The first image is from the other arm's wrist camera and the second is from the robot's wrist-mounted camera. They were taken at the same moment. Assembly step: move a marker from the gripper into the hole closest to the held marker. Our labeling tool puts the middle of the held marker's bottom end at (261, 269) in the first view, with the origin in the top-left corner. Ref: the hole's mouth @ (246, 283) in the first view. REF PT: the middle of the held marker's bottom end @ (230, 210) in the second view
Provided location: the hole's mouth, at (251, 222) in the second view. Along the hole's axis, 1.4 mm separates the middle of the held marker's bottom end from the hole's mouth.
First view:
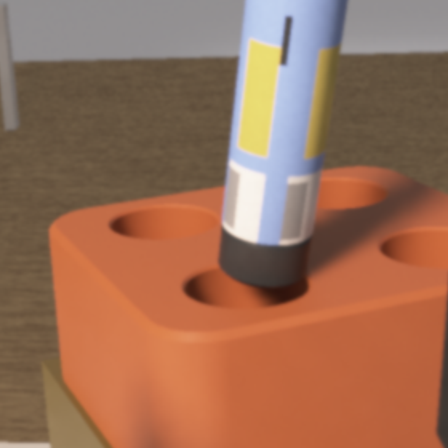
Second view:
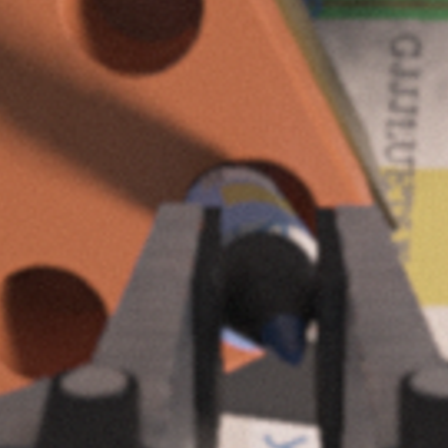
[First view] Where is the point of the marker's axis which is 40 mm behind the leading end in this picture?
(289, 59)

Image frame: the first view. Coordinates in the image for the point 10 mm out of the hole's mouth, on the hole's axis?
(245, 232)

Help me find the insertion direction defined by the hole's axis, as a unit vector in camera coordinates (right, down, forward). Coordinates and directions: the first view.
[0.04, 0.92, 0.40]

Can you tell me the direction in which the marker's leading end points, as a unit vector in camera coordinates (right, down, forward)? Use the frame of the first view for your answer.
[-0.08, 0.86, 0.50]

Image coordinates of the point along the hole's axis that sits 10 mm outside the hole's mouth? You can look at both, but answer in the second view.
(250, 240)

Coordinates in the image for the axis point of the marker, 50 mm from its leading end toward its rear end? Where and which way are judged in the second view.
(256, 270)

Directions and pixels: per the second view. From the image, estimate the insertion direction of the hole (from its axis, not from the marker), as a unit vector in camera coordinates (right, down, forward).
[0.00, -0.34, 0.94]

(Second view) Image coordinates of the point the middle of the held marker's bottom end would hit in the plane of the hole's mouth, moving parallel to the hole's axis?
(230, 207)

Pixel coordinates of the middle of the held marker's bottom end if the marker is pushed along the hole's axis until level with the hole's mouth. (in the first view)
(261, 276)

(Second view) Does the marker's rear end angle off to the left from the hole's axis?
no

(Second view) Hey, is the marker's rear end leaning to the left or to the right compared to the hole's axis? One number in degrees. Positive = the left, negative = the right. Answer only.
-5

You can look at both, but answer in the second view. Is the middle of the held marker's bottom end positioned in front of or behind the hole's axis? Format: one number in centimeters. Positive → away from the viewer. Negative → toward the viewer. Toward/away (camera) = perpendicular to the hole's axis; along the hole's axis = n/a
-0.2

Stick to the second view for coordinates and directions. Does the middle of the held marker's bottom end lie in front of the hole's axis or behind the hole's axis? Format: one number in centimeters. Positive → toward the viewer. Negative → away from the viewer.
0.2

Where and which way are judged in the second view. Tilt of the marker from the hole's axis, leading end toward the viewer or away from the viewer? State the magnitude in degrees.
away, 8 degrees

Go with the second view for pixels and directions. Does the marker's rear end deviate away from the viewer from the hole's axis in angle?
no

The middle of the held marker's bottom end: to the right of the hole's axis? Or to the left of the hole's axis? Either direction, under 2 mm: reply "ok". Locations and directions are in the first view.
right

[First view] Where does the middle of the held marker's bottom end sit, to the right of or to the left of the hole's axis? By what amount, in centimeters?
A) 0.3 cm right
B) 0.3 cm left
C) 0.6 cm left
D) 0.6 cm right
A
